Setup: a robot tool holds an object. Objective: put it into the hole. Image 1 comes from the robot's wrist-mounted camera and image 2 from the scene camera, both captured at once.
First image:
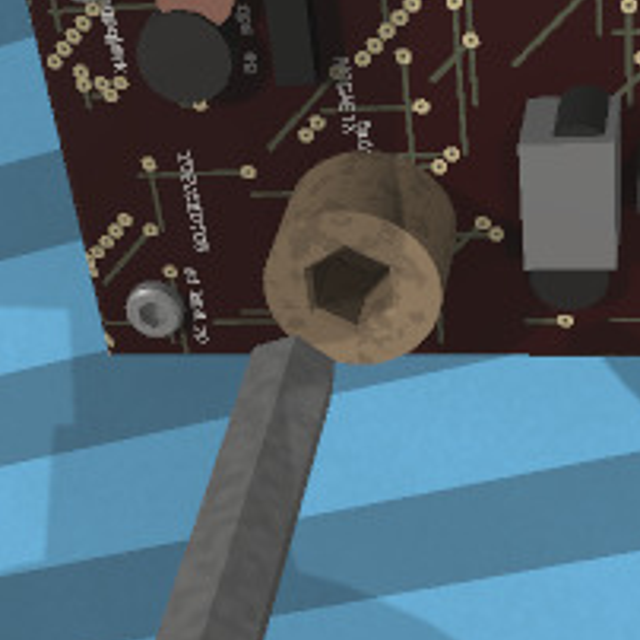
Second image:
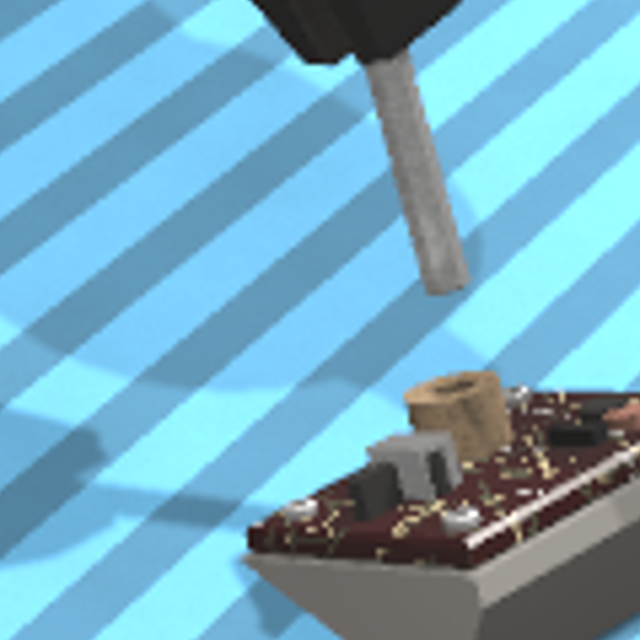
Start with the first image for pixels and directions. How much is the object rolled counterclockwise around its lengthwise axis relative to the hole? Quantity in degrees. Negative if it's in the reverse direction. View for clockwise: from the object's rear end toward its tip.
-12

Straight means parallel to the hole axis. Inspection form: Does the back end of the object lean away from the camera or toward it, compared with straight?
The back end leans 2° away from the camera.

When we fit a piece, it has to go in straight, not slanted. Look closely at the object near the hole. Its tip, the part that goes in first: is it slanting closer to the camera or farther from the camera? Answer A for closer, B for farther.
A

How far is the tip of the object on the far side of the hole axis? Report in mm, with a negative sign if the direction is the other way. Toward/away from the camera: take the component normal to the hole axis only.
-1.9

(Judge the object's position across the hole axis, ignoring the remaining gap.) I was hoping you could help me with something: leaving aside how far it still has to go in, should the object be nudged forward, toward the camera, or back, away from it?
back
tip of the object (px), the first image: [294, 368]
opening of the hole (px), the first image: [351, 290]
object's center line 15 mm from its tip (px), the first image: [246, 522]
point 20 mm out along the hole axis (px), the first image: [298, 464]
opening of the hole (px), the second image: [451, 386]
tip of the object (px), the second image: [448, 289]
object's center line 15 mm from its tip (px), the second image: [419, 181]
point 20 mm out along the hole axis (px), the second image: [416, 243]
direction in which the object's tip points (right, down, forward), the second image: [0.27, 0.96, 0.06]
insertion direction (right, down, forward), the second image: [0.24, 0.97, 0.09]
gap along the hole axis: 13.2 mm
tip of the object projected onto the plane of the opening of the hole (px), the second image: [471, 383]
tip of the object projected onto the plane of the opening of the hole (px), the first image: [329, 260]

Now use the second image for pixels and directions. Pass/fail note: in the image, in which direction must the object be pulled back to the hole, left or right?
Left

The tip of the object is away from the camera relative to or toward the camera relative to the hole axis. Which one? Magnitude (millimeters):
toward, 0.8 mm

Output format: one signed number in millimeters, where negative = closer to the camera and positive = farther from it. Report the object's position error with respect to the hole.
-0.8

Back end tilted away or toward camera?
away

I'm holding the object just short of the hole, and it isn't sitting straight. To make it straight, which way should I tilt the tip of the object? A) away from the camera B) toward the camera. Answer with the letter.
A
